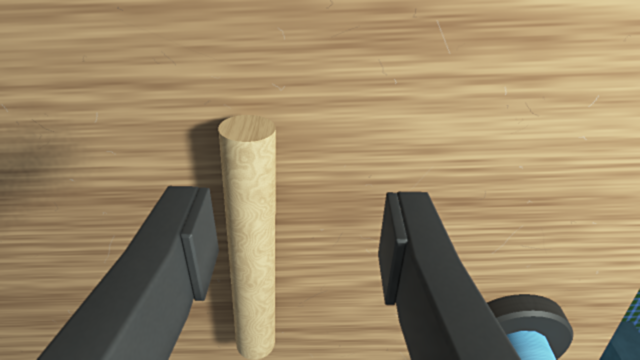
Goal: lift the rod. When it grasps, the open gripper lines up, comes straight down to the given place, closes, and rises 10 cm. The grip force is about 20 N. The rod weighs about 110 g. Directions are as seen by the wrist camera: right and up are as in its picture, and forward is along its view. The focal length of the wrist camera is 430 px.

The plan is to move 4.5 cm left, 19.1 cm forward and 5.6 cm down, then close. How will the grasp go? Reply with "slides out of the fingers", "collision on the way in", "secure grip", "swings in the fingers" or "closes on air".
closes on air
